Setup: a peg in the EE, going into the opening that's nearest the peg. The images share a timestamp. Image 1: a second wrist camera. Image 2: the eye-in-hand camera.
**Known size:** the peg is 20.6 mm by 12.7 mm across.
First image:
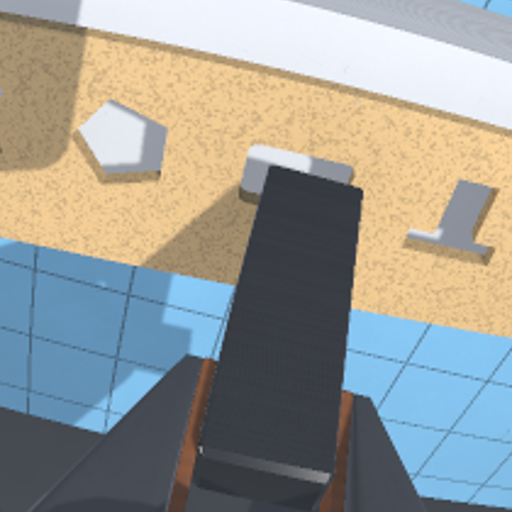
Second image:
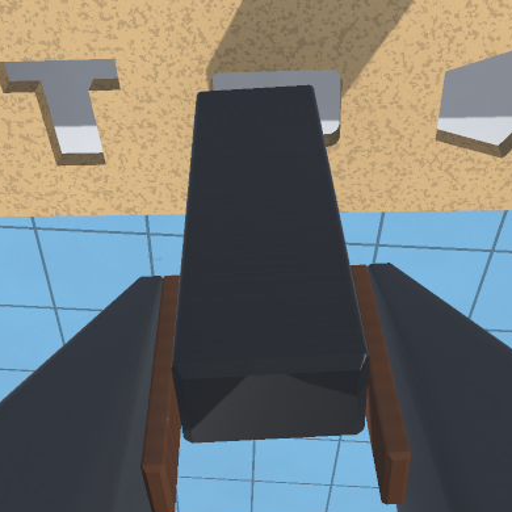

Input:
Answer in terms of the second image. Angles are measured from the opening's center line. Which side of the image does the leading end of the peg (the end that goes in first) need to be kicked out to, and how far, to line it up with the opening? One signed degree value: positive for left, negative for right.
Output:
-3.8°
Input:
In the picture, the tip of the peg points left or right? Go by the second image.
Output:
left
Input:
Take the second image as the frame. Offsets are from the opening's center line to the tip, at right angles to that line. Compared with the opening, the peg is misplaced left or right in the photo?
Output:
Left
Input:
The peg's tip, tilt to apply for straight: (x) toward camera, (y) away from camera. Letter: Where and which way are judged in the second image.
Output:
x
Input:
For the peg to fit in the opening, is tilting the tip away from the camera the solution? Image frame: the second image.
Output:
No
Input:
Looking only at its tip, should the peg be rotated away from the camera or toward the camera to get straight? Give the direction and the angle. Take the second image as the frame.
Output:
Toward the camera, 5.6°
